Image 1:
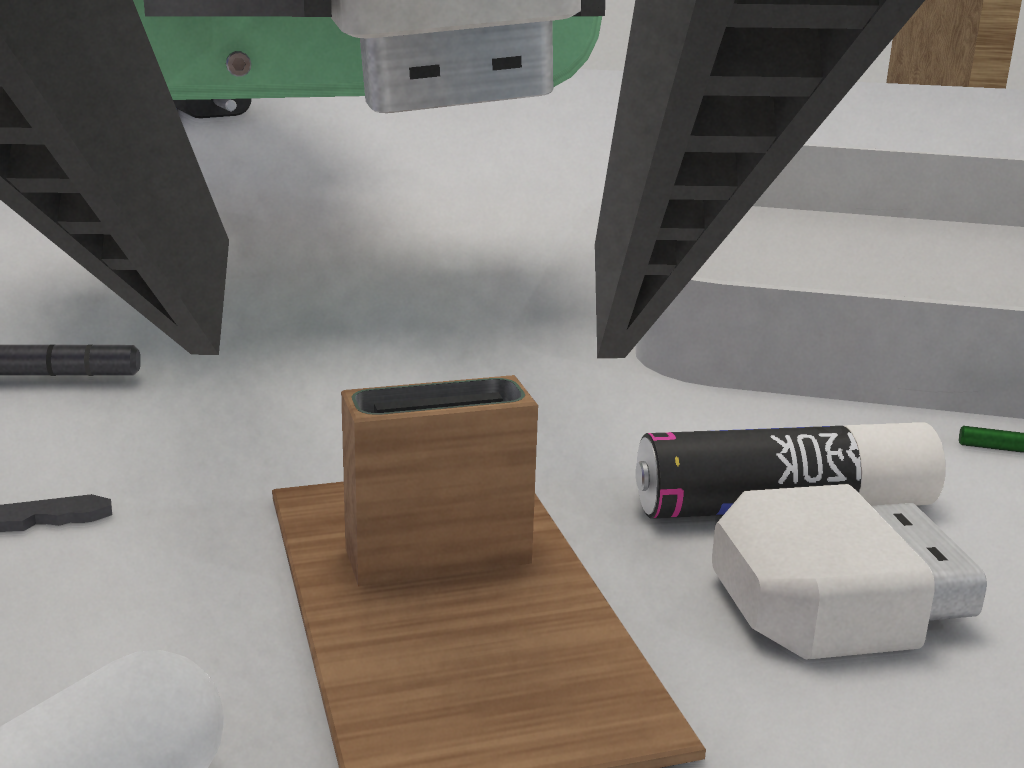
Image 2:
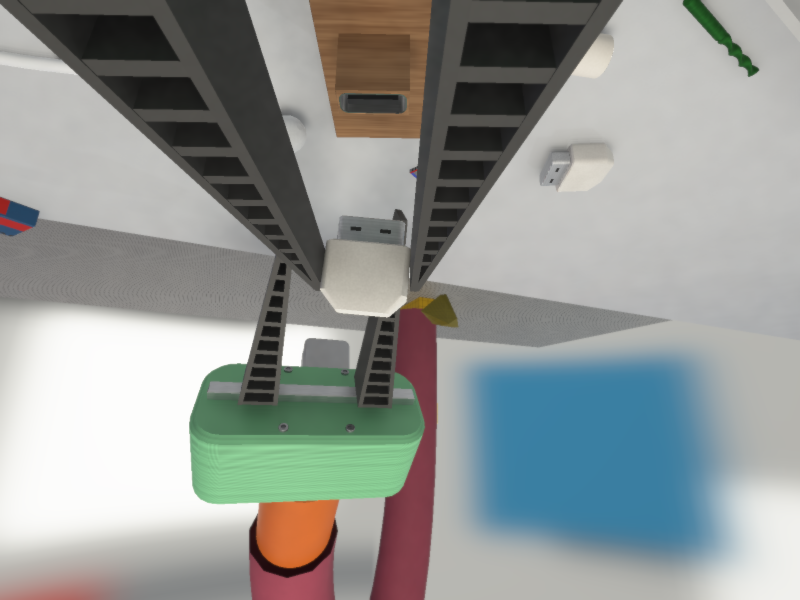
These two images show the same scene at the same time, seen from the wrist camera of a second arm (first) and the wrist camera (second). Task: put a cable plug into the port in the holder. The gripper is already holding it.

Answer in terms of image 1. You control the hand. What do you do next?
Tilt the cable plug's rear end 3.7° right and 6.2° to the far side, pivoting on its leading end. Move the cable plug 2 mm left and 8 mm to the far side. Then slide it straight in.

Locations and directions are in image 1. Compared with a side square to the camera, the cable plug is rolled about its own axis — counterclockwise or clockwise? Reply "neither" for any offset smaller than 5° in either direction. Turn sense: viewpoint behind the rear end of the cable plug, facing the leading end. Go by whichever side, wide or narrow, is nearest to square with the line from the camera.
Counterclockwise

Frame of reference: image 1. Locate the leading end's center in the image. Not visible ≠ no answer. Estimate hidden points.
(459, 96)

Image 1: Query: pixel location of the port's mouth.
(439, 395)

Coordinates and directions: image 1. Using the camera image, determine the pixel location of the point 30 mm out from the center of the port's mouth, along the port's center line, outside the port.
(440, 192)

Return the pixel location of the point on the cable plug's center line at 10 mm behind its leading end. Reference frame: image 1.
(455, 14)

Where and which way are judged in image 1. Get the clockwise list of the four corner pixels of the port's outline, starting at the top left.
(352, 391), (509, 378), (526, 399), (362, 415)

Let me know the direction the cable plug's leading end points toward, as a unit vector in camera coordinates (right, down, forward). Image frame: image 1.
[0.03, 0.87, 0.49]

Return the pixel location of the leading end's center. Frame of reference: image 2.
(372, 222)

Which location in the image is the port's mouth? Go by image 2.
(373, 103)

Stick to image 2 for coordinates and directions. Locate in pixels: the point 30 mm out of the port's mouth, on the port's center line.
(371, 174)

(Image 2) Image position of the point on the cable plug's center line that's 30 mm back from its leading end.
(363, 304)

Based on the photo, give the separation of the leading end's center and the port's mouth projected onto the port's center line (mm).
44 mm

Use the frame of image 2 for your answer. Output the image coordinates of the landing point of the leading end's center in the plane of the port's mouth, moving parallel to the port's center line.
(375, 120)

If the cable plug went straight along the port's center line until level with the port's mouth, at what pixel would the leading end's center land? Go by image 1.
(456, 418)

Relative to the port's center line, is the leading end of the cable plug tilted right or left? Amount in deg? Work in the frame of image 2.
Right, 4.7°

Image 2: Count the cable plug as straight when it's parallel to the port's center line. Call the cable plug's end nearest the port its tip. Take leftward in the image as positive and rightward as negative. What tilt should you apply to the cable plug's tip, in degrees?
4.7°
